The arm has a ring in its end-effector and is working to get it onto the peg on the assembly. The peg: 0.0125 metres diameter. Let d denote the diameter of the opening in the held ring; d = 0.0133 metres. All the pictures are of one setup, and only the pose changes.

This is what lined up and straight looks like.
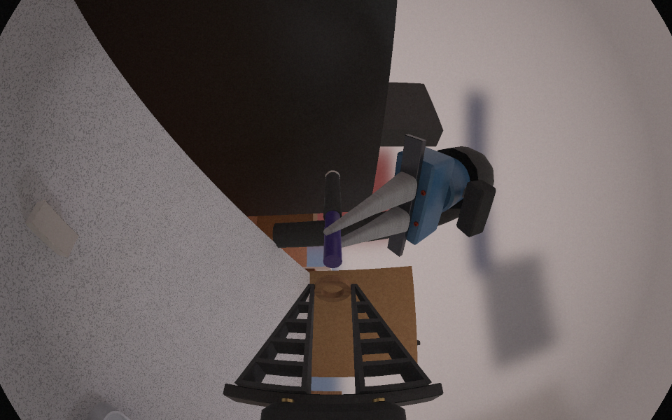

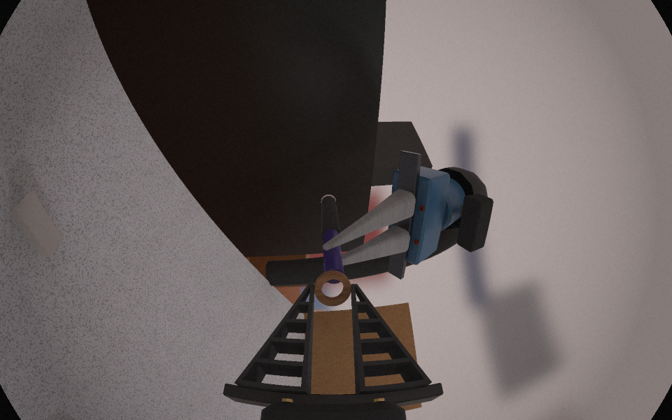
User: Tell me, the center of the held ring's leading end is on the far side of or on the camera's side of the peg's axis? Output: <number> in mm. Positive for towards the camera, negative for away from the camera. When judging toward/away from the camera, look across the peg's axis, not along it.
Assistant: -3
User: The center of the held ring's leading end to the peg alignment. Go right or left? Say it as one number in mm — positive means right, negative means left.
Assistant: 2
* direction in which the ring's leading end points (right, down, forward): [-0.13, -0.05, 0.99]
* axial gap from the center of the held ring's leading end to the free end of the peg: 6 mm

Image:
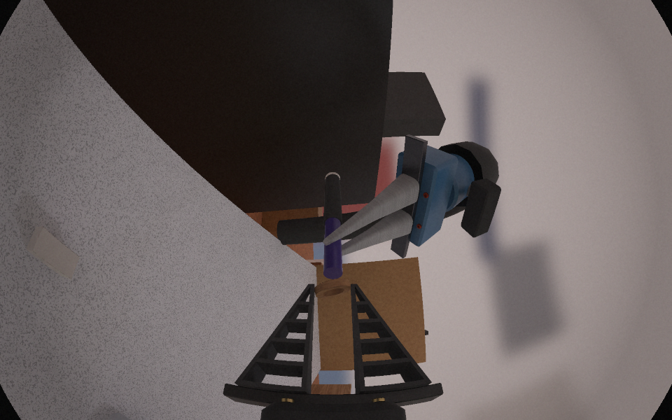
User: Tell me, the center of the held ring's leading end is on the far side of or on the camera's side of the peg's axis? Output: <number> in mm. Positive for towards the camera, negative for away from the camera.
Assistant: 4
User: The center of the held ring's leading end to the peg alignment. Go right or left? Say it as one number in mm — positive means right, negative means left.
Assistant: 1
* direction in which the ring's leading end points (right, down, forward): [-0.23, -0.78, 0.58]
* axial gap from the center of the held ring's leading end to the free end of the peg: 13 mm

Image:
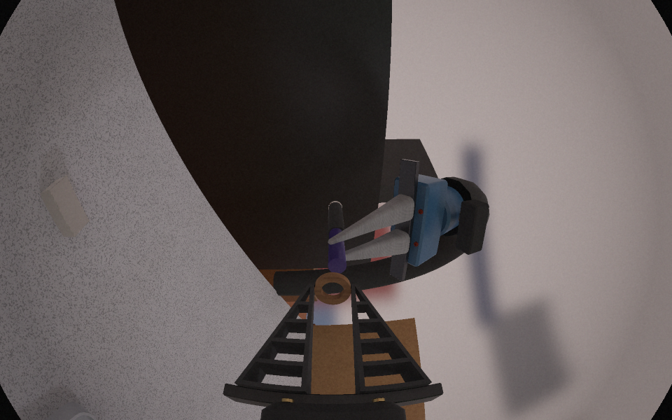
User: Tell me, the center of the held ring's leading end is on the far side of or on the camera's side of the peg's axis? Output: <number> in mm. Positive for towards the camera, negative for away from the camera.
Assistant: -1
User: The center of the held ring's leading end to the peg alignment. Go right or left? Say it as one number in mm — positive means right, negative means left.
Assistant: 3
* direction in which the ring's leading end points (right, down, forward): [0.01, -0.33, 0.95]
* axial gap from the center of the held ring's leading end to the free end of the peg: 22 mm

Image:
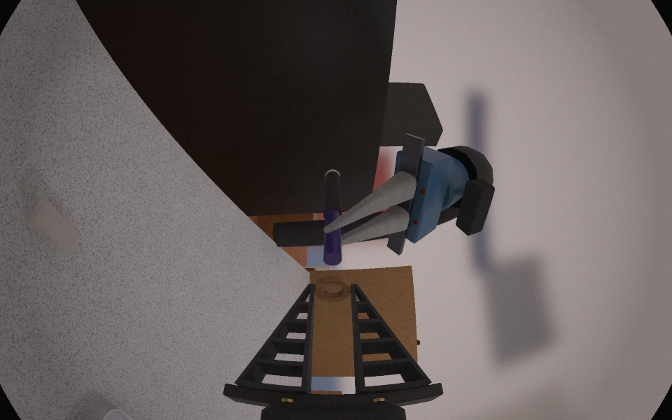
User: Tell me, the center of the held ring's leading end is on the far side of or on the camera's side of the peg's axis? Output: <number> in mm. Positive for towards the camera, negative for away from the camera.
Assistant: 0
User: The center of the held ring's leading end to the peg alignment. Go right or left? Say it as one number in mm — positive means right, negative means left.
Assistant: 0
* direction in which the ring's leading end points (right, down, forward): [-0.02, -0.56, 0.83]
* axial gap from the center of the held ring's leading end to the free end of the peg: 22 mm

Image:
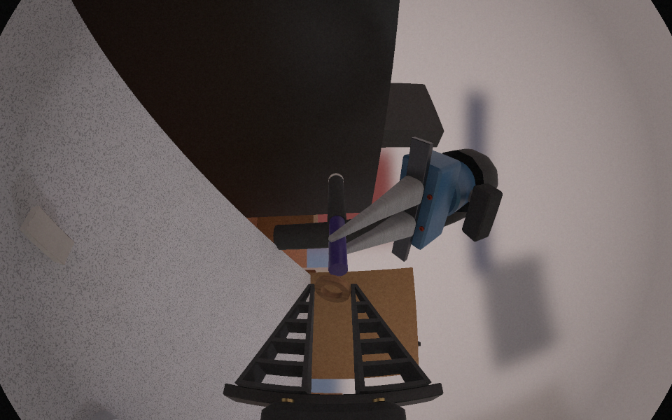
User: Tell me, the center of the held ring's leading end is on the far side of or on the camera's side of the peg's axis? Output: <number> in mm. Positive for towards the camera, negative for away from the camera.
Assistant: 0
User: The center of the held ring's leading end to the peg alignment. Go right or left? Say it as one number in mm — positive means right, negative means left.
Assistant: 3
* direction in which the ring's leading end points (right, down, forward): [0.25, -0.54, 0.80]
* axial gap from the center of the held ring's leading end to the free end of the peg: 13 mm

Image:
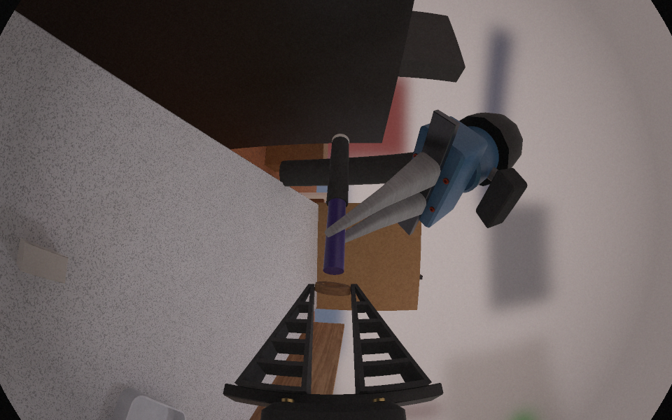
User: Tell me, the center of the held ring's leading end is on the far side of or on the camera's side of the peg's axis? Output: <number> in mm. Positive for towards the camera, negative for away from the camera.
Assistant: -4
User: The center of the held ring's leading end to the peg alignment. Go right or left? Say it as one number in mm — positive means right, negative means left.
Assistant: 0
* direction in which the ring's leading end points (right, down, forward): [0.12, -0.98, 0.16]
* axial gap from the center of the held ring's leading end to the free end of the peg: 7 mm

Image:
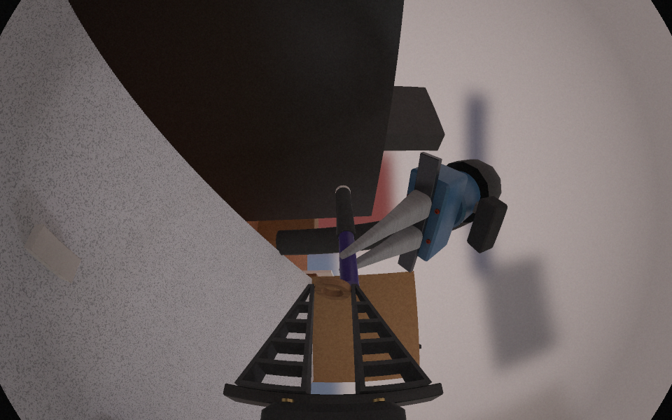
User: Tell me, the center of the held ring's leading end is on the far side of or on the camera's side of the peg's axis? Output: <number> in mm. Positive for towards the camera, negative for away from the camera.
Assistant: 11
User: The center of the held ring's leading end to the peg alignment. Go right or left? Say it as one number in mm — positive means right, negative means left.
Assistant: 10
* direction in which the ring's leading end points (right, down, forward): [0.14, -0.70, 0.70]
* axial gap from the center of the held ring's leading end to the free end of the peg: 7 mm
